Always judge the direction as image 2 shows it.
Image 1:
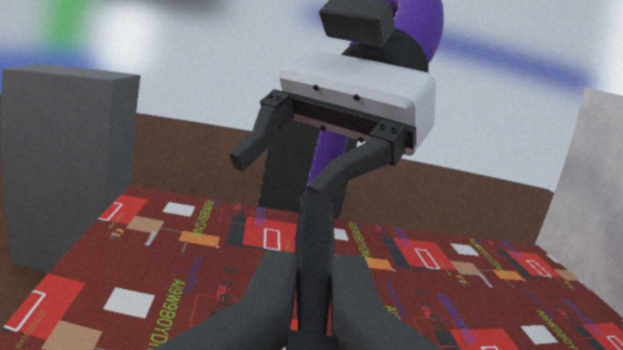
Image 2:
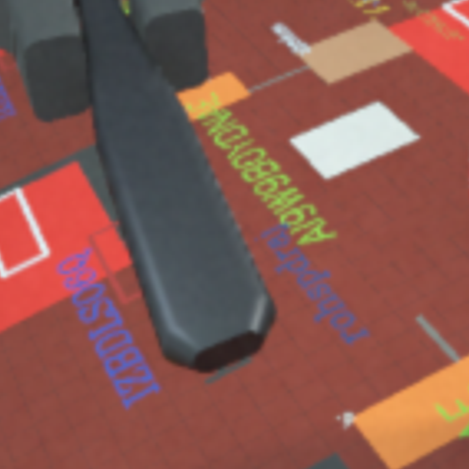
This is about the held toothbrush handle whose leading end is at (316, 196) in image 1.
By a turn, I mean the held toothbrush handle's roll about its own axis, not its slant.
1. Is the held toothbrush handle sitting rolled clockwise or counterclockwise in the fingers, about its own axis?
Counterclockwise
